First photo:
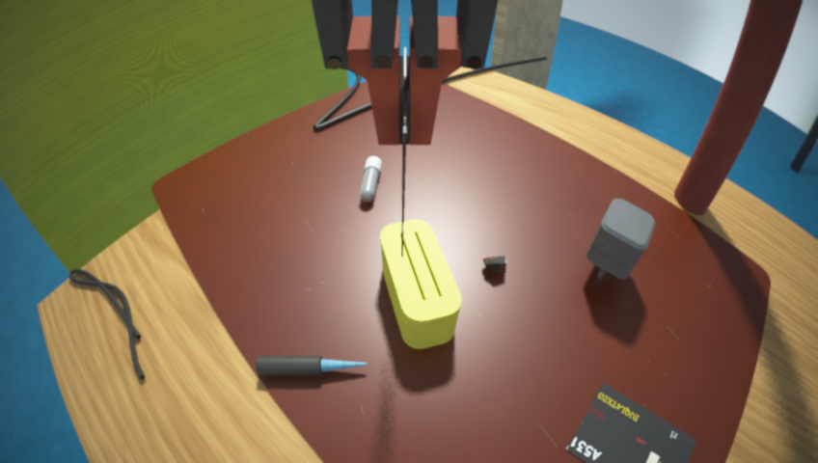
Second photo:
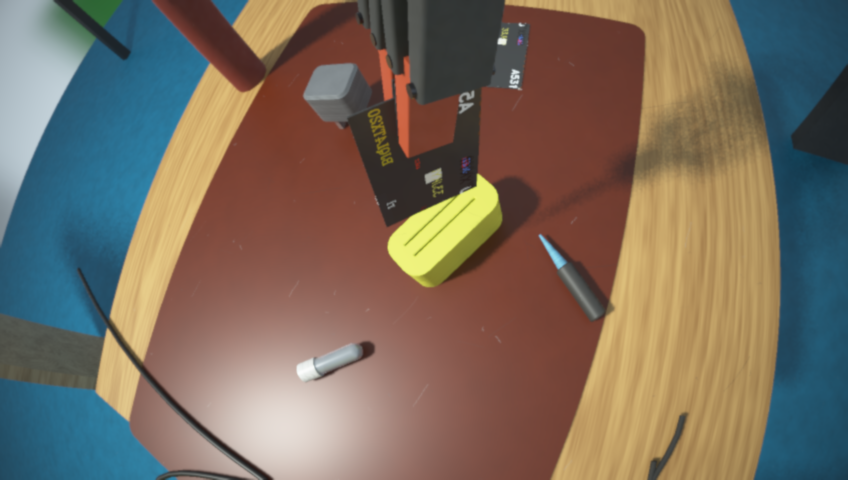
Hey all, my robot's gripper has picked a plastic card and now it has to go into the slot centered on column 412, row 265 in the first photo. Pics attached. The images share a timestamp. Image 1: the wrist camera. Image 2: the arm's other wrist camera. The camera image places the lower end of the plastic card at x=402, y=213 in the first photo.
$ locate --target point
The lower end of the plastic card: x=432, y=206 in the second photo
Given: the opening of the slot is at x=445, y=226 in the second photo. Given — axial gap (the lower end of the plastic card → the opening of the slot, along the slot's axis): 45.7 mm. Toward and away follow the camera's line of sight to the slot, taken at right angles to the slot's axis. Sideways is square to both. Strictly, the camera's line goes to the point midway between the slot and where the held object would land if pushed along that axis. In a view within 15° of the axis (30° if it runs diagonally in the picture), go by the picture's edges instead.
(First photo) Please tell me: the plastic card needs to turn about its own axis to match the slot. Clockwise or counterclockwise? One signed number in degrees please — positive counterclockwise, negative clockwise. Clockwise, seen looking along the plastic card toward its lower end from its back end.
15
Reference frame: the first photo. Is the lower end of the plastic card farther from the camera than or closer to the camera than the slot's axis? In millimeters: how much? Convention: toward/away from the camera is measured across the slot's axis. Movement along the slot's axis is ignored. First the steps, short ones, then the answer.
The first photo: lower end at x=402, y=213, slot at x=412, y=265
The second photo: lower end at x=432, y=206, slot at x=445, y=226
Let g be the gap along the axis, d the offset away from the first photo's camera, and s the offset to the right in the first photo
s ≈ -5.9 mm
In the first photo it looks 28.1 mm out along the axis: 0.62 g + 0.78 d + 0.02 s = 28.1
In the second photo it looks -0.1 mm across the axis (right is positive): -1.0 d + 0.05 s = -0.1
Solving: g = 45.8 mm, d = -0.2 mm
=> 0.2 mm closer
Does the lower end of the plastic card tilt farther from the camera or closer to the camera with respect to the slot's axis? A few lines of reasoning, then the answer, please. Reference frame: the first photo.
If it were straight, the plastic card would be seen about 46° from end-on
It's seen about 34° from end-on
Its back end leans 46 - 34 = 12° closer to the camera, so its lower end points farther from the camera
=> farther
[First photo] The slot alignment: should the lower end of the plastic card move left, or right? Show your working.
Lower end at x=402, y=213, slot at x=412, y=265
Gap along the axis ≈ 45.7 mm
Pushed straight in, it lands at x=402, y=265
Its miss has a component of 9.4 px left
Scale that way ≈ 1.58 px/mm
Offset = 9.4 / 1.58 = 5.9 mm
=> right
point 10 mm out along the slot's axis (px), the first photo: x=412, y=254
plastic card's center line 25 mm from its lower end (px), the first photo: x=403, y=184
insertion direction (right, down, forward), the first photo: [0.00, 0.68, 0.73]
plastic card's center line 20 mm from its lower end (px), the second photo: x=429, y=186
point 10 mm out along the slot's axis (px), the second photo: x=441, y=220
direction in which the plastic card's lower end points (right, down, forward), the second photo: [0.09, 0.41, 0.91]
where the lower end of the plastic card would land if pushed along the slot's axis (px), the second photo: x=449, y=233
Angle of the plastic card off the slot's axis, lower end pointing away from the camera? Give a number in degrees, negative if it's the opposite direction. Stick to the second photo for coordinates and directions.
-1
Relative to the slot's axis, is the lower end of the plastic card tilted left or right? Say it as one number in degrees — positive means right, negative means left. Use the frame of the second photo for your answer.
-12
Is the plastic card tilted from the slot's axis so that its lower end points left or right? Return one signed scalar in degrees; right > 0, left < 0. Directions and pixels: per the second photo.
-12
